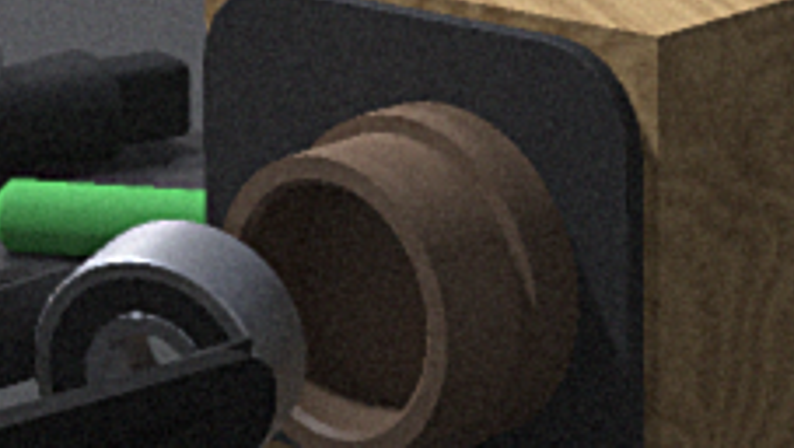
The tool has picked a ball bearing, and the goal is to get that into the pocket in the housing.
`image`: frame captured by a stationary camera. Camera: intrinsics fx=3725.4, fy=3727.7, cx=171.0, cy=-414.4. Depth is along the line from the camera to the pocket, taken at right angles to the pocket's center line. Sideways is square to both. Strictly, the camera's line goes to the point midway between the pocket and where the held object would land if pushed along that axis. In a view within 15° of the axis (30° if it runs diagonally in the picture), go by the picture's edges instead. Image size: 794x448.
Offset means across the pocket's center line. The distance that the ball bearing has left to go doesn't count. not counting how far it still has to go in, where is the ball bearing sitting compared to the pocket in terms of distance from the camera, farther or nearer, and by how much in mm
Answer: farther, 4.4 mm
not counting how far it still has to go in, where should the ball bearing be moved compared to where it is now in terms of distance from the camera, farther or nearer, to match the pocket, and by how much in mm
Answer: nearer, 4.4 mm
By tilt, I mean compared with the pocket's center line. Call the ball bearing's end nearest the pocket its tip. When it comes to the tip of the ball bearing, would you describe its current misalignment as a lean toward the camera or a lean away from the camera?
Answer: Away
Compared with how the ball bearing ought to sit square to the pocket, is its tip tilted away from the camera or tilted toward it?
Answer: Away from the camera
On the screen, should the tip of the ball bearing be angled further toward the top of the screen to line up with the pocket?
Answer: No
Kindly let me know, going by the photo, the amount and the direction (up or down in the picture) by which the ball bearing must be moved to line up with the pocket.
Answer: Down, 1.6 mm
